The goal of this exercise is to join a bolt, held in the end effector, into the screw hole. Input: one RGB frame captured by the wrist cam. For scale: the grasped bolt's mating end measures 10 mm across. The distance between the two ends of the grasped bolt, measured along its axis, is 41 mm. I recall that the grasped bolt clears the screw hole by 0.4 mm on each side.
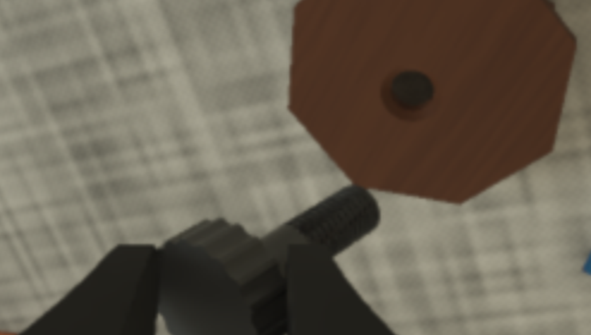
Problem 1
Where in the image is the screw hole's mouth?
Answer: (410, 93)
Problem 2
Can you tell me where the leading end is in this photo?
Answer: (360, 208)
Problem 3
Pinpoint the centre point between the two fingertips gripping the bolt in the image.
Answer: (222, 267)
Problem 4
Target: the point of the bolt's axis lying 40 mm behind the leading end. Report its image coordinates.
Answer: (206, 305)
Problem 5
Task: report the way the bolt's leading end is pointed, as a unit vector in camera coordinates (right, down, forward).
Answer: [0.67, -0.34, 0.66]
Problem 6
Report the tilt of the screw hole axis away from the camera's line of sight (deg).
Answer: 25°
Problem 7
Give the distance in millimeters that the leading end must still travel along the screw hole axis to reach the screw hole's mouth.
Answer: 59.4 mm
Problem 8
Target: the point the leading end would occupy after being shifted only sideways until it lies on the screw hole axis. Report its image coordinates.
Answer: (368, 222)
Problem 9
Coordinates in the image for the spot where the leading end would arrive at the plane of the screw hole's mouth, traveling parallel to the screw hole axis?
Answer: (404, 81)
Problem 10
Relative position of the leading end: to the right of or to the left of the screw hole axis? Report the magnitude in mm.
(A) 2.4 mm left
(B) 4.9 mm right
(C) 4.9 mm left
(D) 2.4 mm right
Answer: A
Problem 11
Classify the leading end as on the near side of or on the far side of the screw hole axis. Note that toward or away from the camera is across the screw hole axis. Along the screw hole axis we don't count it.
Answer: near side
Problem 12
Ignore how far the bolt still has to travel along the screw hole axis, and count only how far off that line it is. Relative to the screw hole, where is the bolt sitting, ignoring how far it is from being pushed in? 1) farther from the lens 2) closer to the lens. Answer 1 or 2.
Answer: 2
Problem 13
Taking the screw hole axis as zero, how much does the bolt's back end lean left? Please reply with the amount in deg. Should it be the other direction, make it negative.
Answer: 26
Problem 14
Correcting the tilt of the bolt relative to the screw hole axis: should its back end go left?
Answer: no
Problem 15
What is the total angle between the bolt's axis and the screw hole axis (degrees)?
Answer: 26°
